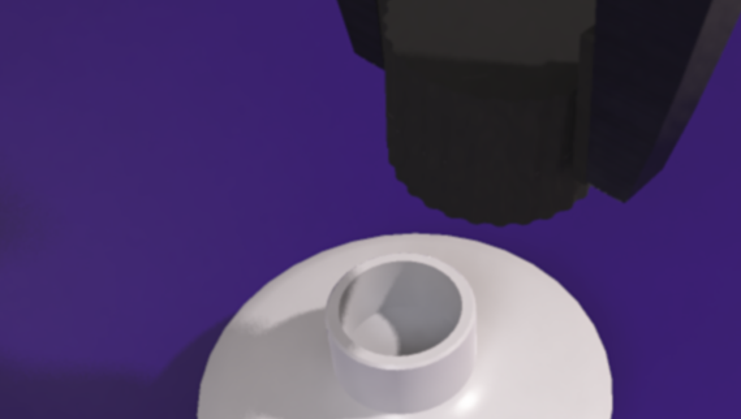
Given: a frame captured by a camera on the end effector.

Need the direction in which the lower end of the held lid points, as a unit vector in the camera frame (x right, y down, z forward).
[-0.07, 0.66, 0.75]
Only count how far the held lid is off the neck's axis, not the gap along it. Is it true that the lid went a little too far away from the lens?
No
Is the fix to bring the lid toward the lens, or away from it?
Away from the lens, 3 mm.
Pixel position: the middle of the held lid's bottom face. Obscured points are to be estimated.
[495, 146]
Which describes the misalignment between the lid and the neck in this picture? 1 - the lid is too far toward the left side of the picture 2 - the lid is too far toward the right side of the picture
2
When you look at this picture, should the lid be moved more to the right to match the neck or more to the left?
left
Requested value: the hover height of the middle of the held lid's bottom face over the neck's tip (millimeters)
37 mm
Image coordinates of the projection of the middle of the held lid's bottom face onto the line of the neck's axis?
[384, 134]
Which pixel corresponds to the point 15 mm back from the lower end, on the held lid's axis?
[502, 59]
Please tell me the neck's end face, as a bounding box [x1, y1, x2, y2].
[328, 253, 472, 365]
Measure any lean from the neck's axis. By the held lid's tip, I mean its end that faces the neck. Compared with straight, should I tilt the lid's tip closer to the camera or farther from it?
Closer to the camera.
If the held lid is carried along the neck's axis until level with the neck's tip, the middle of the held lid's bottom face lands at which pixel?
[493, 318]
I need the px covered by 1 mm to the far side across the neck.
4.7
